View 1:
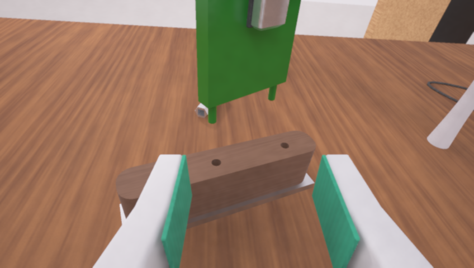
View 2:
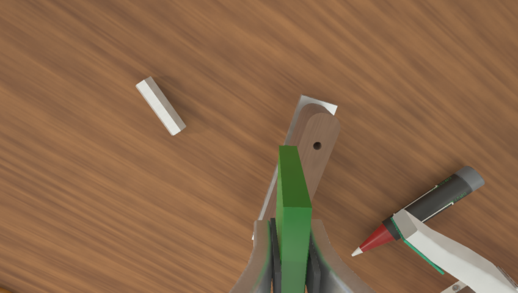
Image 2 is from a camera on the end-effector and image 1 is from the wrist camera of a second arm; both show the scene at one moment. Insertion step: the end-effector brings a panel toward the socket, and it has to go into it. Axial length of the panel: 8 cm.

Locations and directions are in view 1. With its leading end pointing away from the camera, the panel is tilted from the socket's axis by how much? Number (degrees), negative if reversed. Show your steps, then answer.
If it were straight, the panel would be seen about 56° from end-on
It's seen about 59° from end-on
Its tail end leans 59 - 56 = 3° further from the camera, so its leading end points nearer to the camera
Final answer: -3
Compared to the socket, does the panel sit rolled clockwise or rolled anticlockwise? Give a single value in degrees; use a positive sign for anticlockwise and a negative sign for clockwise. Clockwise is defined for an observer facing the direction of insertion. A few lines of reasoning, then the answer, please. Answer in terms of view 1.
Across its leading end, its midline runs from [208, 123] to [273, 98]
Matched to the socket, that would run from [203, 117] to [280, 103]
So it's rolled about 16° anticlockwise
Final answer: 16
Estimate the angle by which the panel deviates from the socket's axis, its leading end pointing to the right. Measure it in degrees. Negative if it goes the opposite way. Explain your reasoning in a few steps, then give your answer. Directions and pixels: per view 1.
Leading end at [244, 110]
30 mm back along its center line: [248, 63]
If it were straight, that would be at [249, 64]
The difference has a component of 1.6 px to the left
At about 1.83 px/mm, that's 1.6 / 1.83 = 0.9 mm
Its tail end leans asin(0.9 / 30) = 2° that way, so its leading end points to the right
Final answer: 2
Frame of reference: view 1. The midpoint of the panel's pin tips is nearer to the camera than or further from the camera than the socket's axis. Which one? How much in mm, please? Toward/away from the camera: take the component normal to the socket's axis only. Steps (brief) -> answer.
View 1: leading end at [244, 110], socket at [252, 153]
View 2: leading end at [284, 185], socket at [305, 177]
Let g be the gap along the axis, d the offset away from view 1's camera, and s the offset to the right in view 1
s ≈ -8.9 mm
In view 1 it looks 25.5 mm out along the axis: 0.73 g + 0.68 d + 0.03 s = 25.5
In view 2 it looks 0.2 mm out along the axis: 0.45 g - 0.83 d - 0.32 s = 0.2
Solving: g = 21.5 mm, d = 14.8 mm
Final answer: Further, 14.8 mm
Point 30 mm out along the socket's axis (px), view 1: [258, 114]
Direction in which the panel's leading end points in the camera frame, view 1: [-0.06, 0.80, 0.59]
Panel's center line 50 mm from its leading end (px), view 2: [288, 232]
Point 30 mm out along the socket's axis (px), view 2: [313, 198]
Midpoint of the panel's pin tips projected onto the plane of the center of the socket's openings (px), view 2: [281, 171]
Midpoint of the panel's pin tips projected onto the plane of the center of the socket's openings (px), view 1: [240, 136]
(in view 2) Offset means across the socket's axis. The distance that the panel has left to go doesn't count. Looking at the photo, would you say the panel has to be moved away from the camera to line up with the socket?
Yes
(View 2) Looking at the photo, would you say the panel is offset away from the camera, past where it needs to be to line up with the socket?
No
